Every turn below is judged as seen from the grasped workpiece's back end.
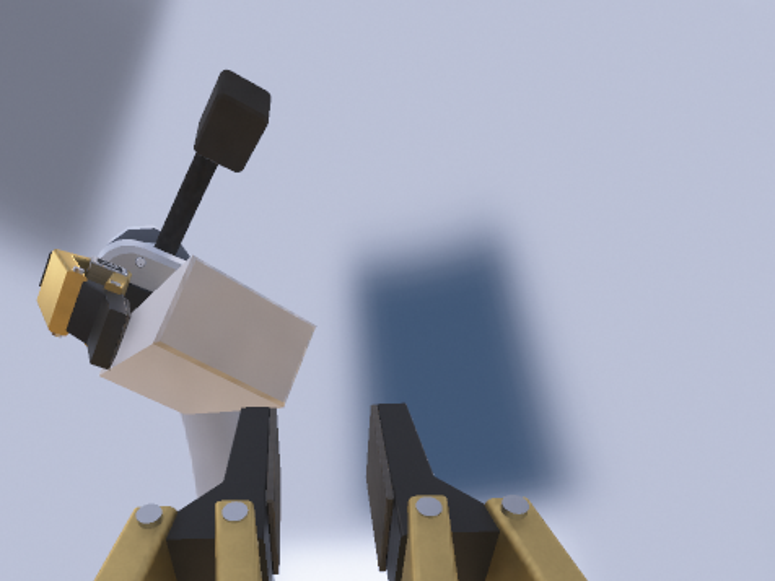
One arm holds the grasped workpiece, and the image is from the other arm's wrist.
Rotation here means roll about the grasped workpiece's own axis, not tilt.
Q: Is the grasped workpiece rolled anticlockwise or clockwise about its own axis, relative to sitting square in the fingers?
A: anticlockwise
